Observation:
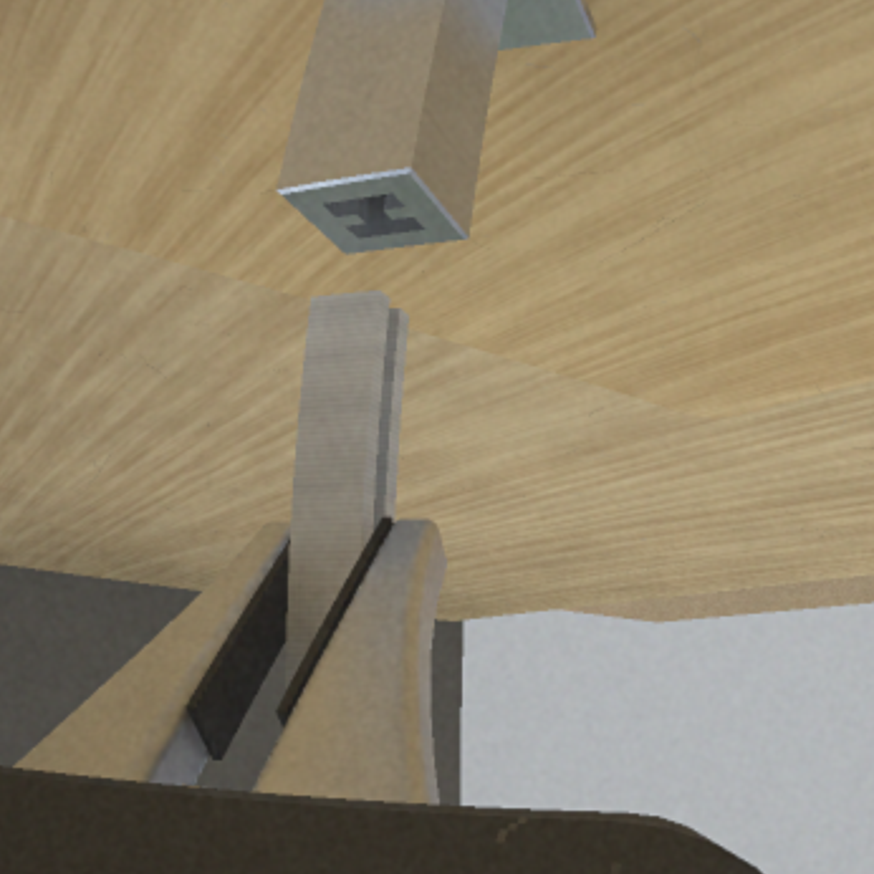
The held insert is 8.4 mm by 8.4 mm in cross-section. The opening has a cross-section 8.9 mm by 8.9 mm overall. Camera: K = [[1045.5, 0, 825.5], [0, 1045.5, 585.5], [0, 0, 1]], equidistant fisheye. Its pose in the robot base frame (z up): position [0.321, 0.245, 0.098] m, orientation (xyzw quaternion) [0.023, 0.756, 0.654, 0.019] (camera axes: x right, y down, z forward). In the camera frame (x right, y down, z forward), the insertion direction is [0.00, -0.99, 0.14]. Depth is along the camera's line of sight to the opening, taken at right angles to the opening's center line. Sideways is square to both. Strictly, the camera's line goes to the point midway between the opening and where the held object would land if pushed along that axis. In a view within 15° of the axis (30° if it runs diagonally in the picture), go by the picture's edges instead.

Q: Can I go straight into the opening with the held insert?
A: No. Swing the held insert's tail end 3° to the near side, pivoting on its tip. Twist it 3° counterclockwise, as seen from its tail end. Shift the held insert 1.1 mm to the near side. Then guide it straight in.
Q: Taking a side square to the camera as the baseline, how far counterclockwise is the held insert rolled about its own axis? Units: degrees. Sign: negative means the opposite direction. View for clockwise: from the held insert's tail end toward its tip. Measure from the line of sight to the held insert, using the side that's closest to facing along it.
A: 27
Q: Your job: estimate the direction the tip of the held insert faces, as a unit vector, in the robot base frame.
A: [0.00, -0.06, -1.00]
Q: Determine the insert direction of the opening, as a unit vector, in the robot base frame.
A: [0.00, 0.00, -1.00]
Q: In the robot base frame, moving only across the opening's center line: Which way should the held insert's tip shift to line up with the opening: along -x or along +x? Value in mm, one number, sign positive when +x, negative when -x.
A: -0.5
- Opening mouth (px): [374, 216]
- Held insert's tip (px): [360, 306]
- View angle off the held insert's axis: 71°
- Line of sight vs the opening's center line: 63°
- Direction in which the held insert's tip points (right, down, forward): [-0.01, -1.00, 0.09]
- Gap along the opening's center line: 10.5 mm
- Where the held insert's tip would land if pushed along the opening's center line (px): [374, 221]
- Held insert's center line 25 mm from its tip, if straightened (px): [336, 531]
